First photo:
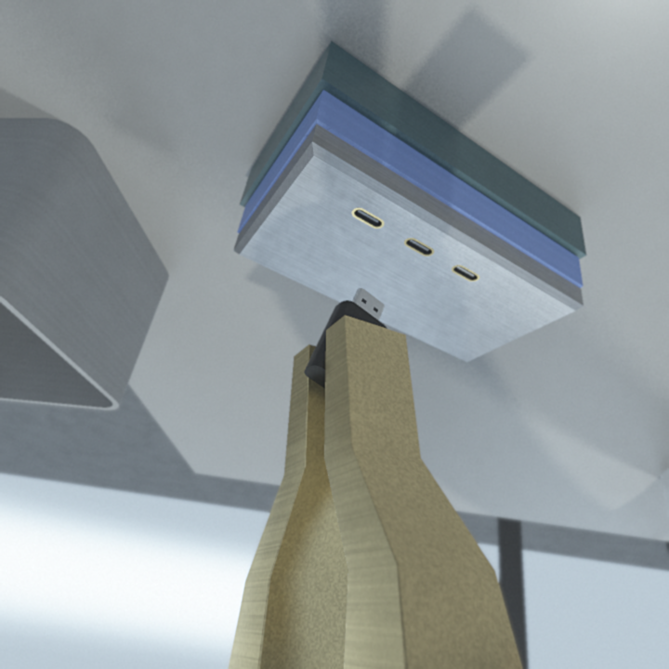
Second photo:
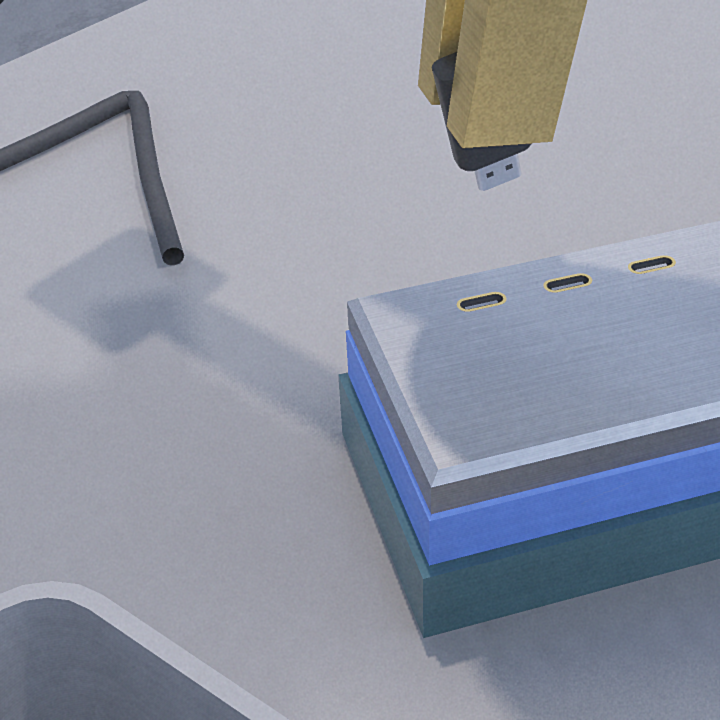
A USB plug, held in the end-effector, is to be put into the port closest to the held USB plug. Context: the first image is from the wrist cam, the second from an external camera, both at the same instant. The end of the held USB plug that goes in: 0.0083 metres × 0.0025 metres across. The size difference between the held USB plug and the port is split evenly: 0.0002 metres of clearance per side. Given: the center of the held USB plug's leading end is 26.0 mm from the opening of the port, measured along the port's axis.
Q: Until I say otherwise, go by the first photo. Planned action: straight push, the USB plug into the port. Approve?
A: No. Swing the USB plug's tail end 13° right and 5° away from the camera, pivoting on its tip. Move the USB plug 3 mm left. Then guide it straight in.
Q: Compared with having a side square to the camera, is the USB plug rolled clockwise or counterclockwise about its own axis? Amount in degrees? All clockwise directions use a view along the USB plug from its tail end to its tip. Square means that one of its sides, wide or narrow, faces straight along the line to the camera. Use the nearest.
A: 21° clockwise
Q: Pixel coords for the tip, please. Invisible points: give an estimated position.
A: (371,297)
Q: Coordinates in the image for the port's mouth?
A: (368,218)
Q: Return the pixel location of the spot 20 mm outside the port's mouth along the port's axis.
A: (360,275)
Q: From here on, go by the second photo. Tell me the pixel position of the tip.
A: (499,181)
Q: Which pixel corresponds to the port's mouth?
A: (481,301)
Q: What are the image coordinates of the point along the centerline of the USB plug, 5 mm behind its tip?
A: (495,159)
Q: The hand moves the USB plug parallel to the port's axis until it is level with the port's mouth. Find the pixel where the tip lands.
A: (494,294)
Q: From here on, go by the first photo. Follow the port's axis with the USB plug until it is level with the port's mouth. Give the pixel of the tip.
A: (380,220)
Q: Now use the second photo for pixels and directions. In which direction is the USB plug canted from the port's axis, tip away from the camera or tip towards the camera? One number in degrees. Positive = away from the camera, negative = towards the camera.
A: 8
